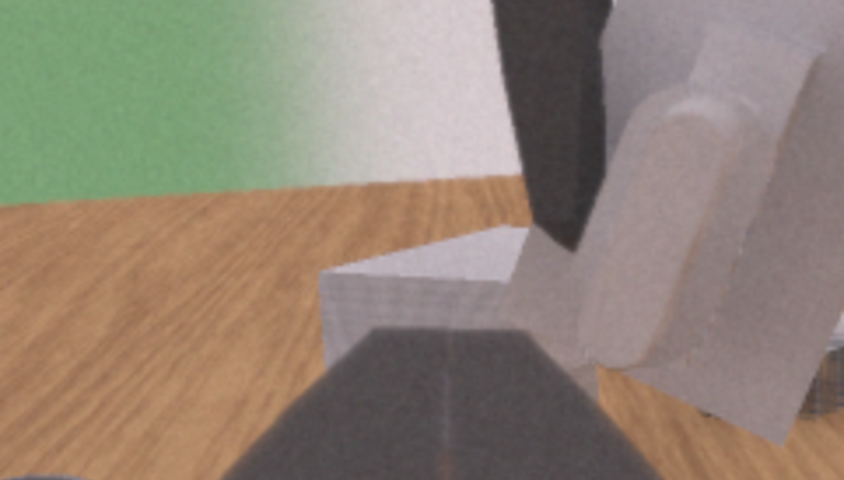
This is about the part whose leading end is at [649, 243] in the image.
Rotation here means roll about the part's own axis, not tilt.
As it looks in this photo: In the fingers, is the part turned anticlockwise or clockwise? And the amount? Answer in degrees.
25° clockwise

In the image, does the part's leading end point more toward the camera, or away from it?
toward
